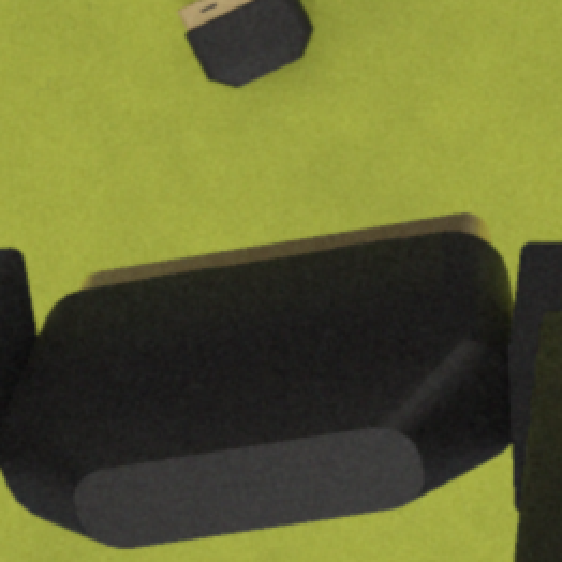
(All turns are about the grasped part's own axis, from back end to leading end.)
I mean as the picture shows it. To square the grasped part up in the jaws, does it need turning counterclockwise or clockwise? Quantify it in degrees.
clockwise, 7 degrees
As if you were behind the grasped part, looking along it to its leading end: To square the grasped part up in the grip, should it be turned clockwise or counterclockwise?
clockwise
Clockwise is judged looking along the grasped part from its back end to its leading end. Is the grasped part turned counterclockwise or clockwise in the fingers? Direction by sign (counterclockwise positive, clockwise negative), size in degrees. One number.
7
